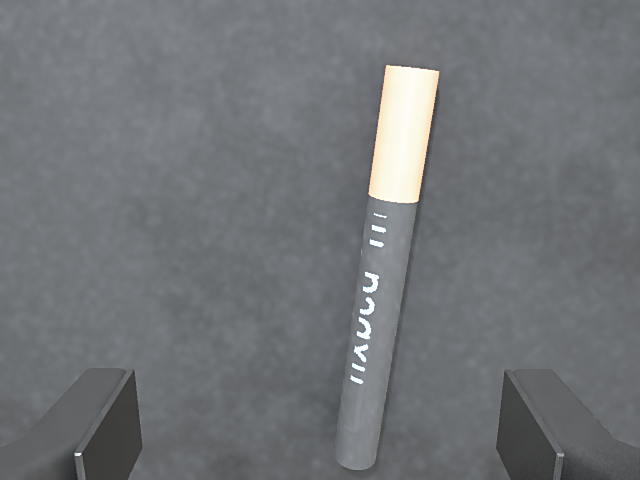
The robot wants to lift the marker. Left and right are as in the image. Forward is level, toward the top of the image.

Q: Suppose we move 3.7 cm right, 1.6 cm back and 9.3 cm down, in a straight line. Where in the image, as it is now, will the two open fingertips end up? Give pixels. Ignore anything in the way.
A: [312, 306] and [516, 306]

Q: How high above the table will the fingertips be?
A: -1.3 cm

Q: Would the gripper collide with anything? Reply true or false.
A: true

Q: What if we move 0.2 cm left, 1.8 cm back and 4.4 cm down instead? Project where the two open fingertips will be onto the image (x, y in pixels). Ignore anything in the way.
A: [181, 377] and [441, 378]
